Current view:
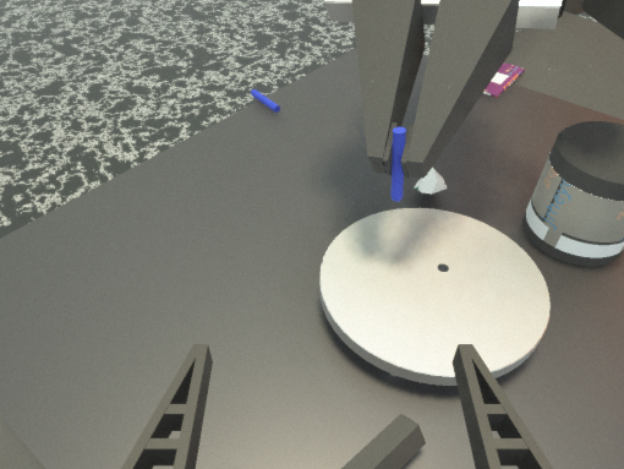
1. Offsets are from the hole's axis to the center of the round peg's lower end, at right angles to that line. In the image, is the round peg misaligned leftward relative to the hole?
Yes
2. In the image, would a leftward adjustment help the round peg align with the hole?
No
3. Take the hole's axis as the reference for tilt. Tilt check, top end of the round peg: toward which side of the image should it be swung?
Right
